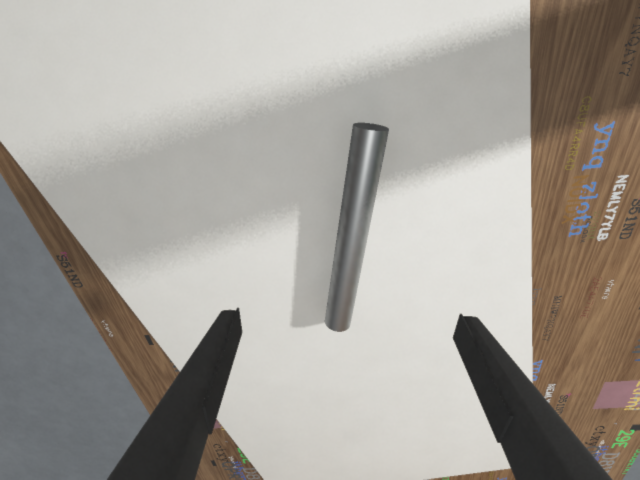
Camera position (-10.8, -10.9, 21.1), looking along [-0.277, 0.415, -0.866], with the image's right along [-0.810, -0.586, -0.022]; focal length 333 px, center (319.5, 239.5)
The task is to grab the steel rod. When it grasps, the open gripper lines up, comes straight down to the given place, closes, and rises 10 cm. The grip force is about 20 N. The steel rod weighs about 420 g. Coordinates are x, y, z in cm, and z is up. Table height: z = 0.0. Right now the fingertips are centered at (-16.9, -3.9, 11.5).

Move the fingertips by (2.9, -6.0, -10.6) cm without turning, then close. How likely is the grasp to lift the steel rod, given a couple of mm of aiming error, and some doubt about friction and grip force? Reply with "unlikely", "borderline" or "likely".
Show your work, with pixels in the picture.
Open fingertips: (290, 100) and (438, 103)
Their height above the table: 1.0 cm
Way in: clear.
Between the pads: nothing. They close 0.6 cm to the side of it.
Answer: unlikely
